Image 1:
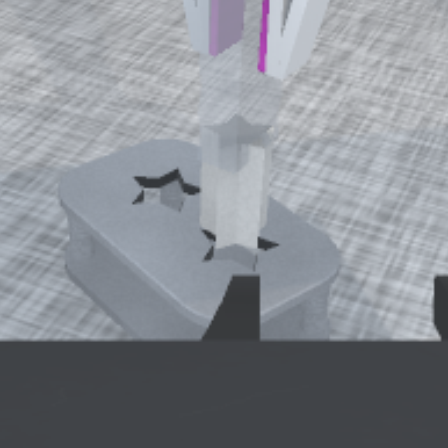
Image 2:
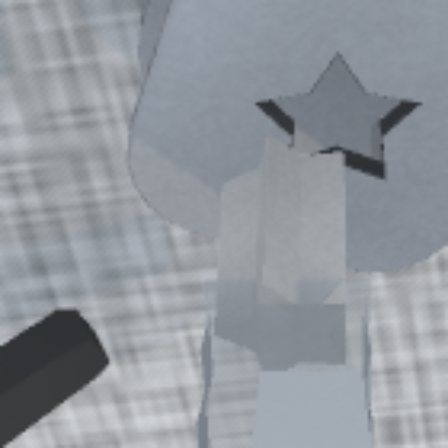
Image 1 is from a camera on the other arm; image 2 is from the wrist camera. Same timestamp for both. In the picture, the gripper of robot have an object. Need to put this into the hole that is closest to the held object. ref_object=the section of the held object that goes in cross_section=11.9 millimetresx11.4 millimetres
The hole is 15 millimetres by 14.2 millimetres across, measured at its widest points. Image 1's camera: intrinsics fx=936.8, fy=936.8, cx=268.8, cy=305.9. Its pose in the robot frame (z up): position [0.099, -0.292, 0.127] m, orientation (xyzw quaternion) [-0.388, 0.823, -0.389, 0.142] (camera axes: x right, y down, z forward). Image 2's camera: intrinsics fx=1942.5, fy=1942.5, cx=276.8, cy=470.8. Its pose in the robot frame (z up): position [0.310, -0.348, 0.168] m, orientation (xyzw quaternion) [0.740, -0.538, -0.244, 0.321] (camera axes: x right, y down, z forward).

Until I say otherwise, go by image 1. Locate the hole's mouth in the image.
[237, 244]
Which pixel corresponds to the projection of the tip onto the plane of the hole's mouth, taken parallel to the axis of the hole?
[232, 260]
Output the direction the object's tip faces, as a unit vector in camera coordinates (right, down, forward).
[-0.07, 0.75, 0.66]
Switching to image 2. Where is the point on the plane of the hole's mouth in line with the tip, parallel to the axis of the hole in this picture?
[290, 140]
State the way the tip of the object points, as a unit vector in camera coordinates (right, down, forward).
[0.01, -0.74, 0.67]
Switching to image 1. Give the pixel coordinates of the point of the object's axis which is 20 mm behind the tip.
[239, 134]
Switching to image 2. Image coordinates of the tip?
[289, 182]
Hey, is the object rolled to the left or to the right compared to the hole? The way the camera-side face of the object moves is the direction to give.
left
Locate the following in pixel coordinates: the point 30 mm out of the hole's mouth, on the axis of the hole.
[339, 345]
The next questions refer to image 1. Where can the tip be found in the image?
[233, 232]
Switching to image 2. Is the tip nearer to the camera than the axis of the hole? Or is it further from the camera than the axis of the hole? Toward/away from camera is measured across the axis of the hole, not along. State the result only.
further
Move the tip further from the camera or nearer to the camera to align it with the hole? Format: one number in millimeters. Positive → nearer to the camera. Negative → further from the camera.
1.8
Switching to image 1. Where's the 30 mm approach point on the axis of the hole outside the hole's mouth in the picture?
[245, 101]
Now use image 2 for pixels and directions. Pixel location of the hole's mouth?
[337, 125]
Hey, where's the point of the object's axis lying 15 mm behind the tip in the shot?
[287, 291]
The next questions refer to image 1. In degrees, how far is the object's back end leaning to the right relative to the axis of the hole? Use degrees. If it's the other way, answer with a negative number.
0.0
